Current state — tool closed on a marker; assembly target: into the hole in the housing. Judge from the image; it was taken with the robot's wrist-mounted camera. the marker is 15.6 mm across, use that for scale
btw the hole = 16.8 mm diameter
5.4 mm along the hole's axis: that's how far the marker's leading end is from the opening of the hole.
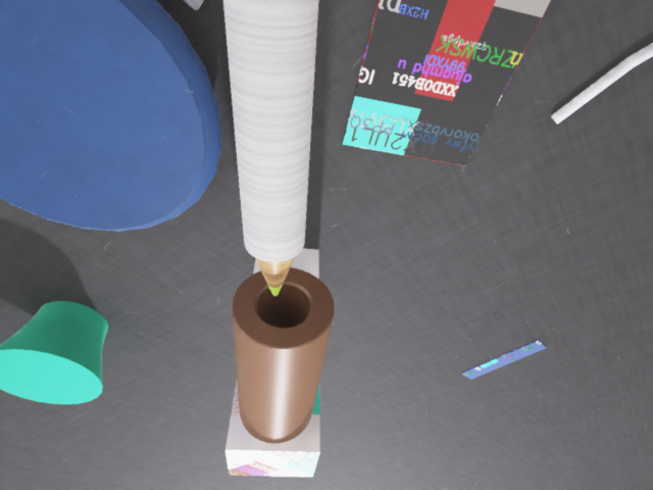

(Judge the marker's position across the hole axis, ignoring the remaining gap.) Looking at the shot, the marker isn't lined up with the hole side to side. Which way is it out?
Left
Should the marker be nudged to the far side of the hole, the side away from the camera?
Yes
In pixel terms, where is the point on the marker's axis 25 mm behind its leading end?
(274, 231)
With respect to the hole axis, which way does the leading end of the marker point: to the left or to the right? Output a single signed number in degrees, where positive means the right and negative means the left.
+2
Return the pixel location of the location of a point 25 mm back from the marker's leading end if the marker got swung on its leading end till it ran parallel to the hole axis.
(278, 231)
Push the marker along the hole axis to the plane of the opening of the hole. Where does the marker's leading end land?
(274, 305)
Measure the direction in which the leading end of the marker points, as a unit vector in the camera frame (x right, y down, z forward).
[-0.08, 0.72, 0.69]
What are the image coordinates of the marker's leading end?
(275, 293)
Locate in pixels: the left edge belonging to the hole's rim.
(256, 302)
